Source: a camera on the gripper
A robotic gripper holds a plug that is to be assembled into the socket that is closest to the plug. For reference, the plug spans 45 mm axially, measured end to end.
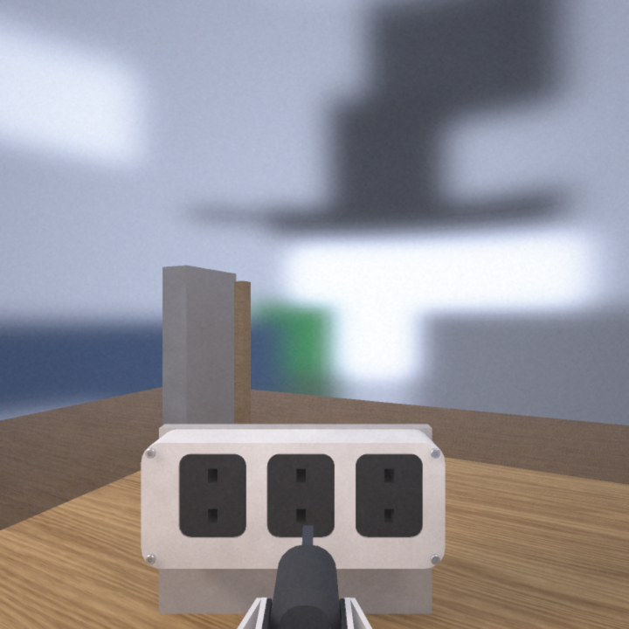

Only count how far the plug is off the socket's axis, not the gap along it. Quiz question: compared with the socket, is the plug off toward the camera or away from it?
Toward it
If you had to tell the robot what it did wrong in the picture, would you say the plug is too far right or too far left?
I'd say it's too far right.
